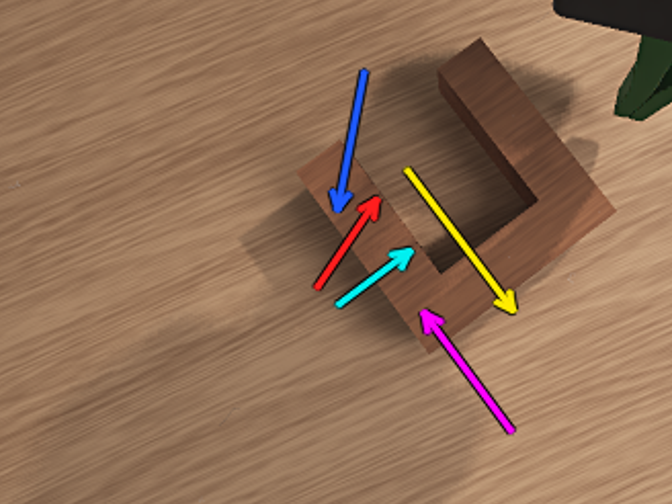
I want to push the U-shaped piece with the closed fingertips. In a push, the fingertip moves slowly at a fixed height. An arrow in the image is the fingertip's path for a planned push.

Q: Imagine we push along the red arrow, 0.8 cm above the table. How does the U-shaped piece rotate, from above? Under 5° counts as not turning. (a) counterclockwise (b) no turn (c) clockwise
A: c
